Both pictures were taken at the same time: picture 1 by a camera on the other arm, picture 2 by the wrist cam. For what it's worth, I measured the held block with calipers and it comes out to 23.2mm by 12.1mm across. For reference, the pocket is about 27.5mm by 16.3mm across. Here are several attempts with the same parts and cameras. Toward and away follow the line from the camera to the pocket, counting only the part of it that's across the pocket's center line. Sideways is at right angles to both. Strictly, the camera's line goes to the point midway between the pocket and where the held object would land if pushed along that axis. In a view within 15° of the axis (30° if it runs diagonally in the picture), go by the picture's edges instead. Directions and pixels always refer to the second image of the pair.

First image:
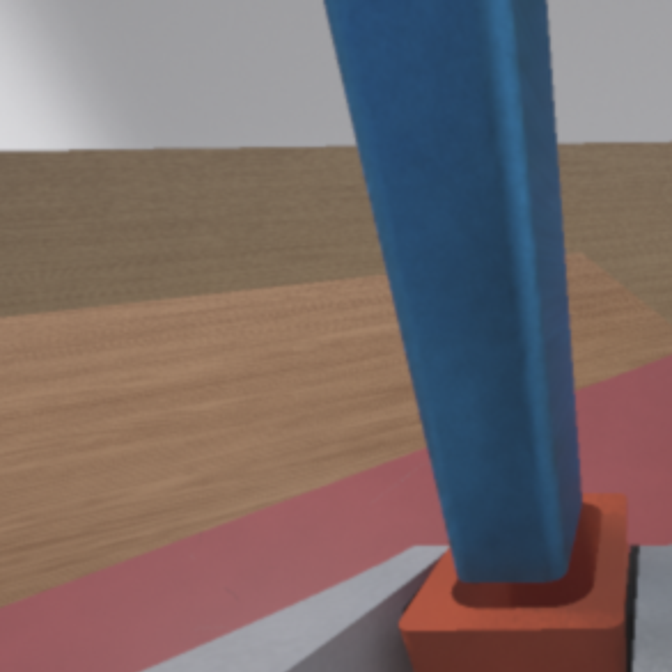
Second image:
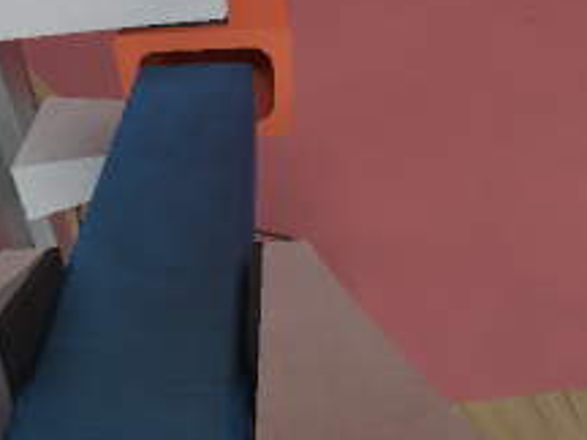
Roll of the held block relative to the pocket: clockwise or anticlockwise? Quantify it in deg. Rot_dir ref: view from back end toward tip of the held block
0.0 degrees
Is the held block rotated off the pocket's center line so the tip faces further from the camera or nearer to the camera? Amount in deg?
nearer, 0.1 degrees
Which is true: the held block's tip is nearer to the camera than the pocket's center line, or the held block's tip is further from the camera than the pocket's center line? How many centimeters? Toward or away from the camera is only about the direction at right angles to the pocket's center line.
nearer, 0.01 cm
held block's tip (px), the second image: (198, 92)
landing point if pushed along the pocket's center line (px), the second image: (199, 86)

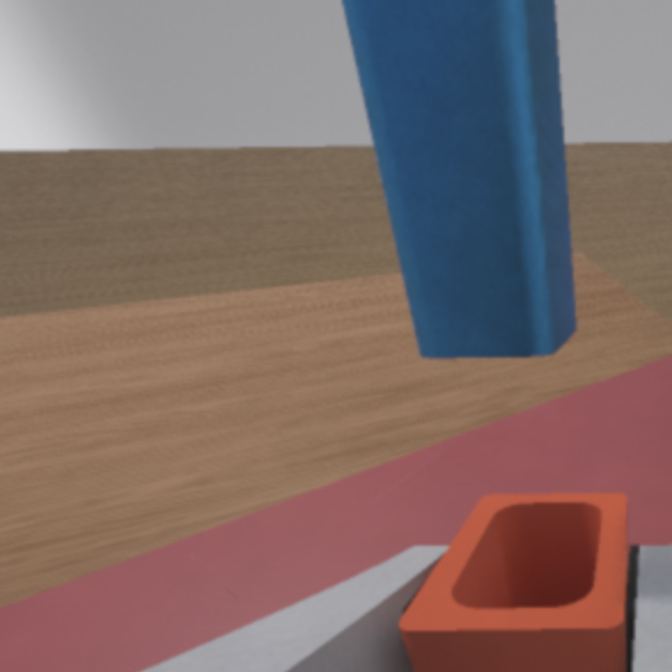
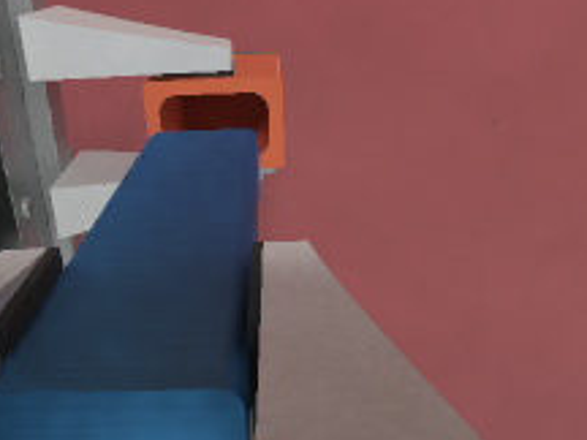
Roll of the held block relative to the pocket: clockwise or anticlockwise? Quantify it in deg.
0.0 degrees
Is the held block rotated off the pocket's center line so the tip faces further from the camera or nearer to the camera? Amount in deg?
0.0 degrees
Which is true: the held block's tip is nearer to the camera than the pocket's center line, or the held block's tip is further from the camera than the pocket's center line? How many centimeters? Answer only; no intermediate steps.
further, 0.02 cm
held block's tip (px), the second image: (204, 157)
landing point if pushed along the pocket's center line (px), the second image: (214, 127)

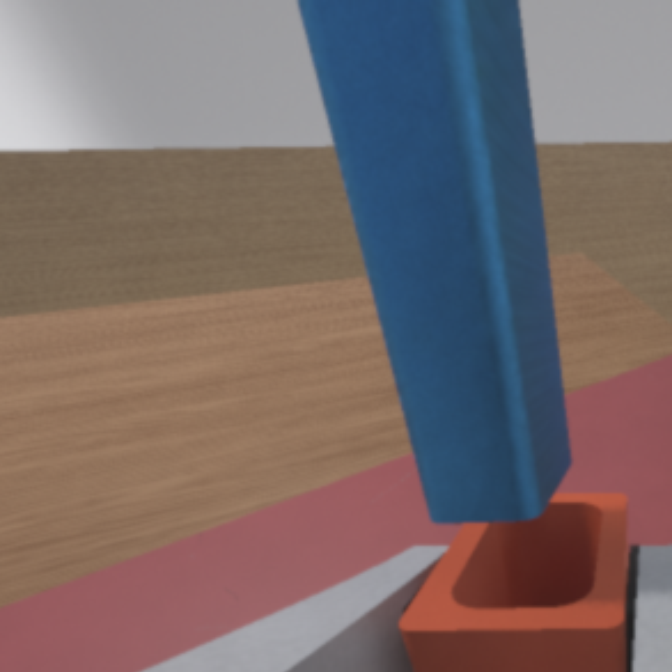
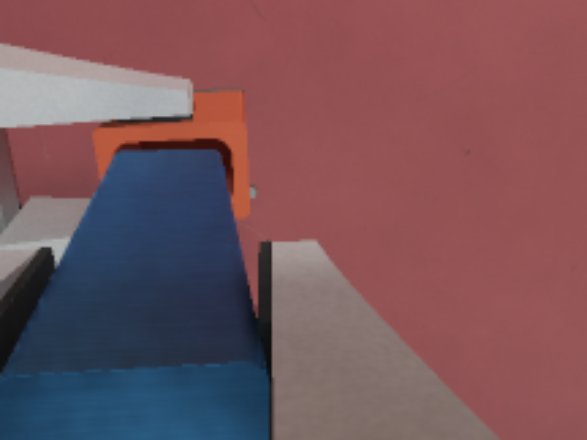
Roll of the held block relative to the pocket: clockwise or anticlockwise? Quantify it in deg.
clockwise, 2.7 degrees
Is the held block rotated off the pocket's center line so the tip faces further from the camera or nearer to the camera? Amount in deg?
further, 4.1 degrees
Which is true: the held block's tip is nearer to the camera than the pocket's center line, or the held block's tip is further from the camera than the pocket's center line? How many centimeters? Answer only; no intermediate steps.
nearer, 0.20 cm
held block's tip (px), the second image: (168, 177)
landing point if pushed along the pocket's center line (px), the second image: (172, 165)

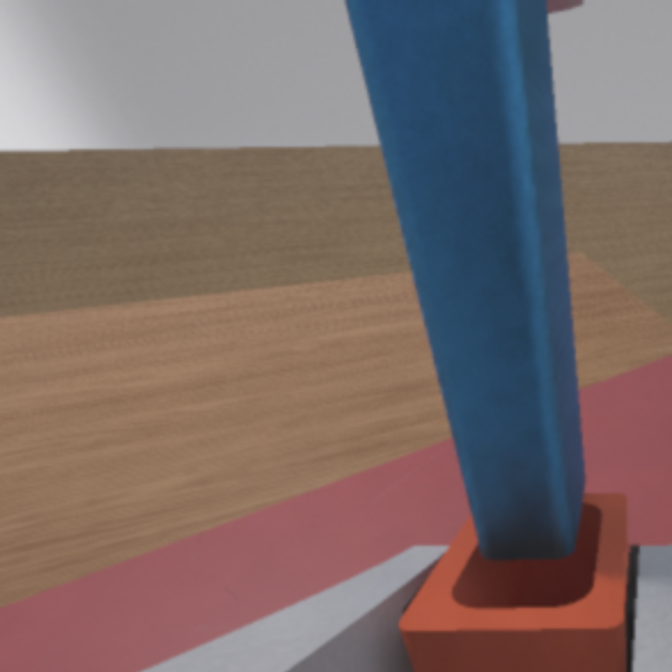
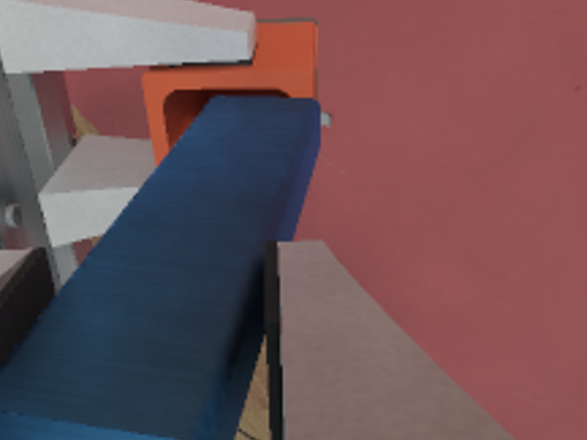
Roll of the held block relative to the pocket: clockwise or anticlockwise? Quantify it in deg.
0.0 degrees
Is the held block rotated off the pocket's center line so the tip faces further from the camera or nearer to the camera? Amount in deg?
nearer, 1.8 degrees
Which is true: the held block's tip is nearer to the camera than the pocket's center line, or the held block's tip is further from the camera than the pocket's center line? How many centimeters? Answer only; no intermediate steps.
nearer, 0.35 cm
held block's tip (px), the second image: (264, 125)
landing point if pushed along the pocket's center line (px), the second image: (265, 122)

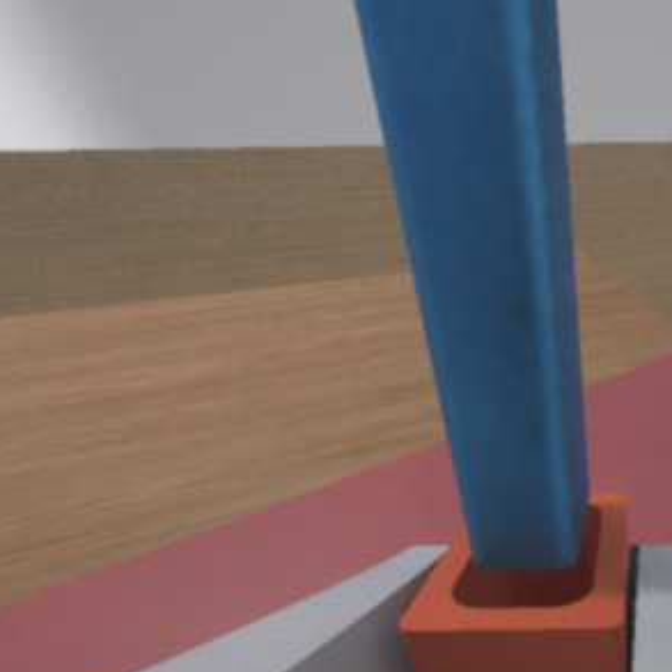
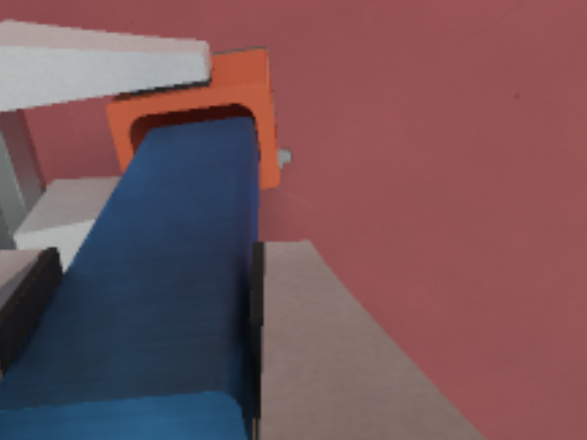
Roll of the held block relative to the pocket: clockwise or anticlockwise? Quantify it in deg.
0.0 degrees
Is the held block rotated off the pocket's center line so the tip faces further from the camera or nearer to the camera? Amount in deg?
further, 0.1 degrees
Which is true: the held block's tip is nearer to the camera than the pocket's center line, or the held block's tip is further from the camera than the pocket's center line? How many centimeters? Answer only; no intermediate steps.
nearer, 0.06 cm
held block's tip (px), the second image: (203, 149)
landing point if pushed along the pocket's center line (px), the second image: (204, 146)
